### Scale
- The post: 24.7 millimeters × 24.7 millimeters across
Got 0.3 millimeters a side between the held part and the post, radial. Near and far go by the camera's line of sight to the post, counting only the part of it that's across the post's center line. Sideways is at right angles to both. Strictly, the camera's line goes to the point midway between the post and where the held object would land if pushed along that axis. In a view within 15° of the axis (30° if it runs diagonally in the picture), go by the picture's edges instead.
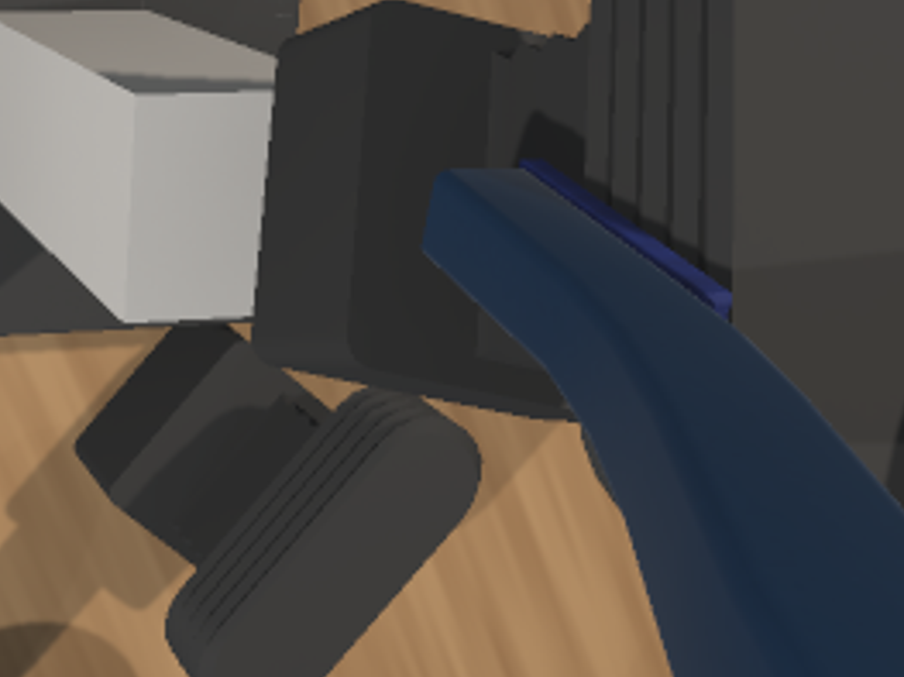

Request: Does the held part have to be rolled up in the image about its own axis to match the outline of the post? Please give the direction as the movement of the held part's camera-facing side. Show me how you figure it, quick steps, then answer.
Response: Across its leading end, its midline runs from (403, 393) to (424, 67)
Matched to the post, that would run from (440, 395) to (388, 63)
So it's rolled about 14° up in the image
So: no

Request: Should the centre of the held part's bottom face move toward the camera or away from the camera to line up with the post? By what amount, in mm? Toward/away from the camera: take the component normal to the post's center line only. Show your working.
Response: Leading end at (413, 225), post at (241, 206)
Gap along the axis ≈ 8.8 mm
Pushed straight on, it lands at (364, 200)
Its miss has a component of 102.5 px away from the camera
Scale that way ≈ 8.44 px/mm
Offset = 102.5 / 8.44 = 12.1 mm
So: 12.1 mm toward

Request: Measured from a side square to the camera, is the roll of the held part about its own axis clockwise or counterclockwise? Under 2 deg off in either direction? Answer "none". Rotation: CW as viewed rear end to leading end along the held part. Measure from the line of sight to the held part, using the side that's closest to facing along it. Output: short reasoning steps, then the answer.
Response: Across its leading end, its midline runs from (403, 393) to (424, 67)
Square to the camera, that would run from (451, 394) to (378, 64)
So it's rolled about 18° clockwise
So: clockwise

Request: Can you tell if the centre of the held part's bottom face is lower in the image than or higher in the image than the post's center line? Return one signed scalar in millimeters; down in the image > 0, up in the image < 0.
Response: -6.9

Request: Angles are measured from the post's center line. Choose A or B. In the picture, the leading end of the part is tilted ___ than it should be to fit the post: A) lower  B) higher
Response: A

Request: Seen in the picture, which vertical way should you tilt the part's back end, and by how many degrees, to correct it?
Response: Down, 21°

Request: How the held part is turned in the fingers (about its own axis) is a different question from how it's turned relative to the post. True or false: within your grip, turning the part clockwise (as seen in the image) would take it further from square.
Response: True

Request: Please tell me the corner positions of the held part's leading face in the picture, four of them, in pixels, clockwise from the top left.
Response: (277, 32), (565, 101), (554, 423), (246, 361)

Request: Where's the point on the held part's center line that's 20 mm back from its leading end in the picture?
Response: (560, 205)

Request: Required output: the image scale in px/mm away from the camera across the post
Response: 8.6

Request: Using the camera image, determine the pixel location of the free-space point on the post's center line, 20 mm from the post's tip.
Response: (345, 270)

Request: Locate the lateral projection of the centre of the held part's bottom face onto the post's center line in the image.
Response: (283, 232)

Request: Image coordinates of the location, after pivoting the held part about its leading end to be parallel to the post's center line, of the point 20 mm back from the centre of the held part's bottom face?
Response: (553, 296)
